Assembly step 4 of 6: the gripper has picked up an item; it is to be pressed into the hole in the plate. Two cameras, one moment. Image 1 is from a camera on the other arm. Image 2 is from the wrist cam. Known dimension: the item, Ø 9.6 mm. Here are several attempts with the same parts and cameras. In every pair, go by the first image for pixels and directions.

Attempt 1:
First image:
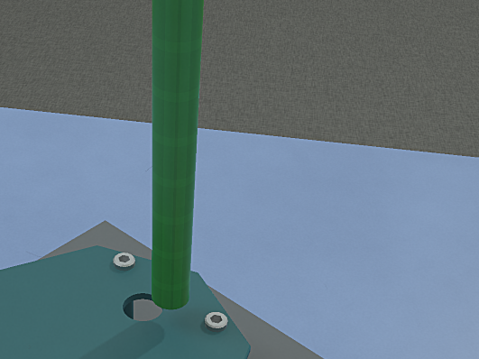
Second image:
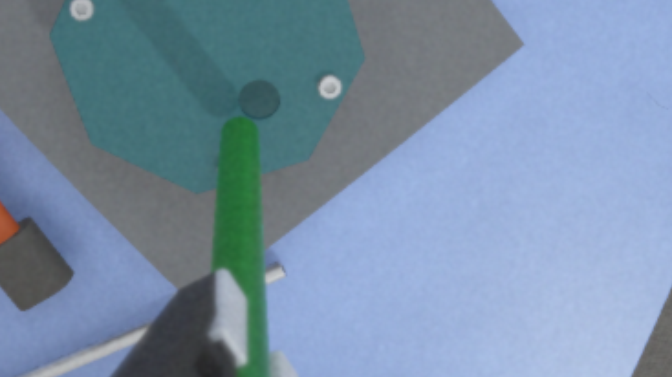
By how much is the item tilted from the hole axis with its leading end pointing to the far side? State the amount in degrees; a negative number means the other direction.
0

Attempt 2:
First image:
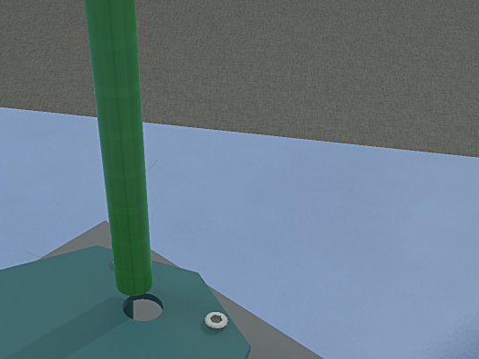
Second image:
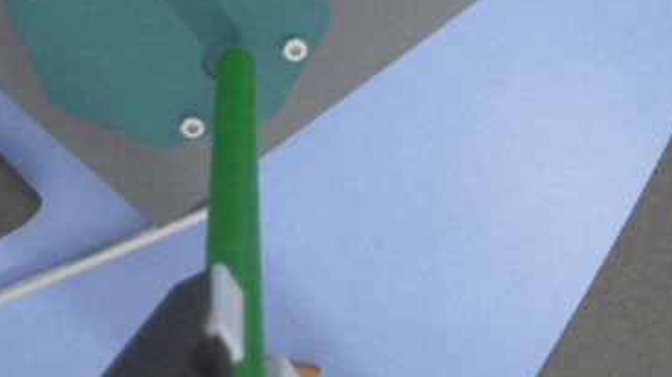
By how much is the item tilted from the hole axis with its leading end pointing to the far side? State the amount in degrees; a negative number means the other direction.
+2
